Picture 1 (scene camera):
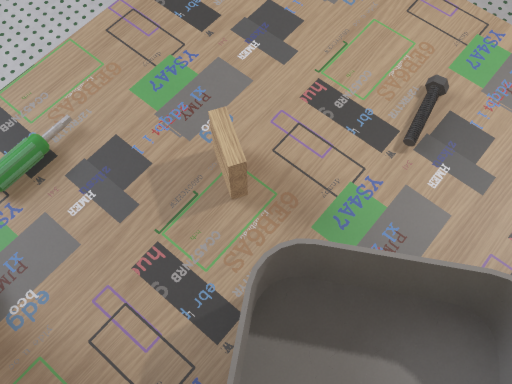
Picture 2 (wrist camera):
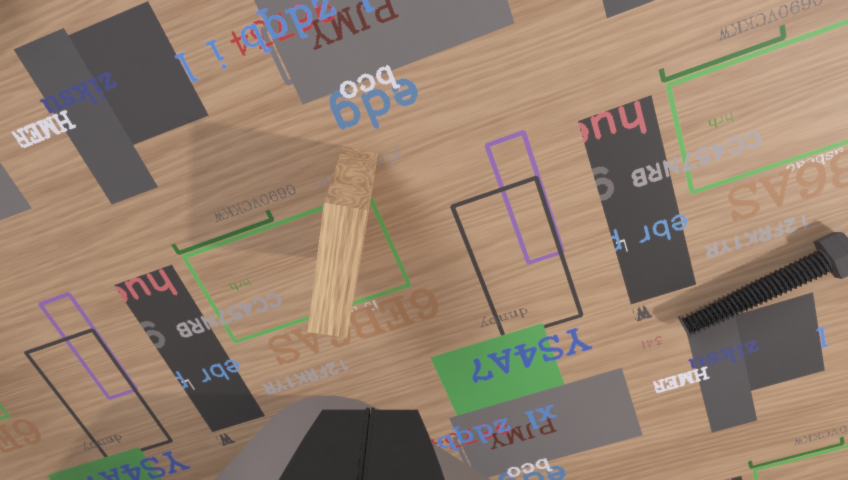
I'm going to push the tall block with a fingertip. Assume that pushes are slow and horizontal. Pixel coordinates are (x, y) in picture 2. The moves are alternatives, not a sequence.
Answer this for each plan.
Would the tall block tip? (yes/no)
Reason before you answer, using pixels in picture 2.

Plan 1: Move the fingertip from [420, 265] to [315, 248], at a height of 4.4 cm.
Center of mass: [344, 237]
The push is 4.4 cm up, and the edge of the base is 0.8 cm past the center of mass.
Tipping takes table friction over about 0.2, and most tables have more.
Answer: yes

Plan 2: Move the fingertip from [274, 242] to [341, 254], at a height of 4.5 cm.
Center of mass: [344, 237]
The push is 4.5 cm up, and the edge of the base is 0.8 cm past the center of mass.
Tipping takes table friction over about 0.2, and most tables have more.
Answer: yes
